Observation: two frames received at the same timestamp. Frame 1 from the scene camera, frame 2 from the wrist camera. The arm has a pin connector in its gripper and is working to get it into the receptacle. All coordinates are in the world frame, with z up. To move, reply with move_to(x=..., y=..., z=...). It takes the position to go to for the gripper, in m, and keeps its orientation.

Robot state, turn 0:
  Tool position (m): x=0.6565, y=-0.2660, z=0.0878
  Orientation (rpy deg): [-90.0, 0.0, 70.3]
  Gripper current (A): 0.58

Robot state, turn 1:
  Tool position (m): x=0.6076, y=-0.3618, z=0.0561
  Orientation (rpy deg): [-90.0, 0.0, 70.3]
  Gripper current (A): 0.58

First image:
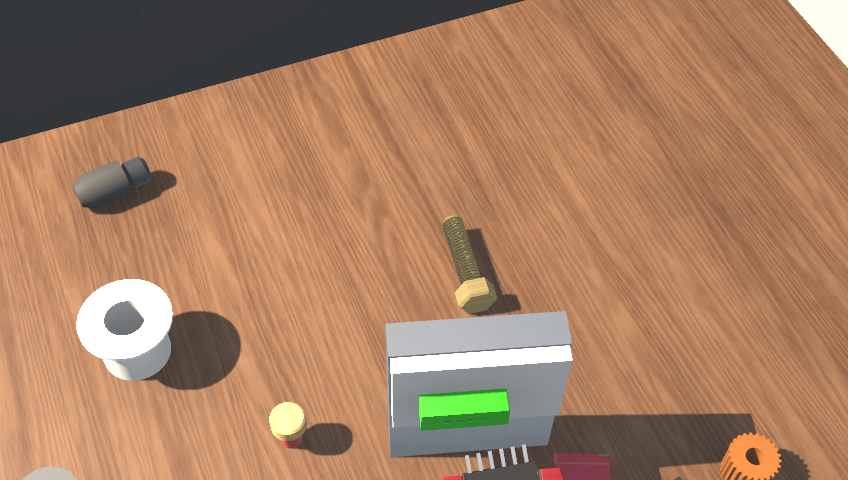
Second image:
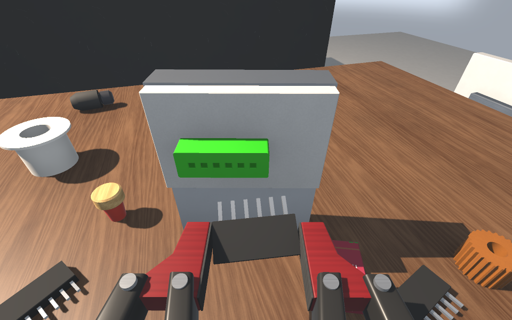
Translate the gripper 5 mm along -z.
move_to(x=0.6076, y=-0.3618, z=0.0511)
